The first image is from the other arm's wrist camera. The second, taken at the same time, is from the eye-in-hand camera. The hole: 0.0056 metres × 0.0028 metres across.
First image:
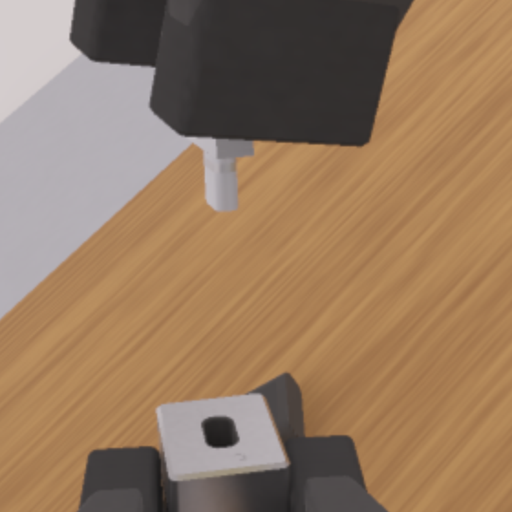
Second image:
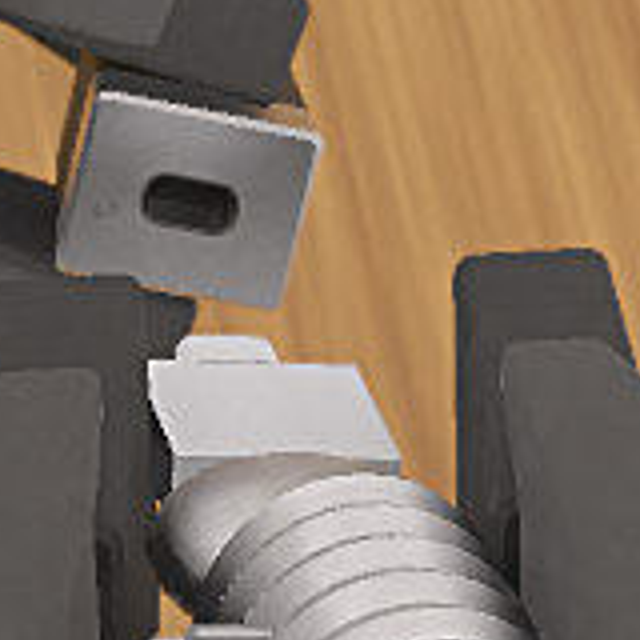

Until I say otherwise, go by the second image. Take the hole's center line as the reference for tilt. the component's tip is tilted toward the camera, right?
yes

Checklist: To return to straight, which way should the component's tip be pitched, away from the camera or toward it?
The tip should be pitched 3° away from the camera.

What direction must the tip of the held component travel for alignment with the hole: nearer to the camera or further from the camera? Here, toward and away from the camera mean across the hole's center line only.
nearer

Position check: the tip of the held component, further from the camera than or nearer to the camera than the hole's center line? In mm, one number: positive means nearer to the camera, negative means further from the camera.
-1

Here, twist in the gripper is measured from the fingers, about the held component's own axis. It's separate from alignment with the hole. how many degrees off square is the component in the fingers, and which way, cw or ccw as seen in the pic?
9° cw

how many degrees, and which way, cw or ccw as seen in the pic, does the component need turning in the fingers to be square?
9° ccw

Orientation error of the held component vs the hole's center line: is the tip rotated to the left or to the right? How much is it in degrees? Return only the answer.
left, 5 degrees

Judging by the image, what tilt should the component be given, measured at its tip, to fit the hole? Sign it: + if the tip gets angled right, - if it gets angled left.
5°

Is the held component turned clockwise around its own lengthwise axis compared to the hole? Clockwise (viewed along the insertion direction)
no

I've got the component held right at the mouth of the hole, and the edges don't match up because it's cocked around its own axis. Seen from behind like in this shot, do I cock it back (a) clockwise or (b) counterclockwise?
a
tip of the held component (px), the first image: (222, 205)
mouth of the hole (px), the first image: (219, 431)
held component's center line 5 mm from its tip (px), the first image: (219, 151)
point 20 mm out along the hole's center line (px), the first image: (212, 241)
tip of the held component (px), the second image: (222, 355)
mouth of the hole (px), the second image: (190, 204)
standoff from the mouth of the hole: 23 mm
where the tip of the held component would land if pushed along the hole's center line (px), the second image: (196, 225)
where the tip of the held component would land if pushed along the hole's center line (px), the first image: (230, 426)
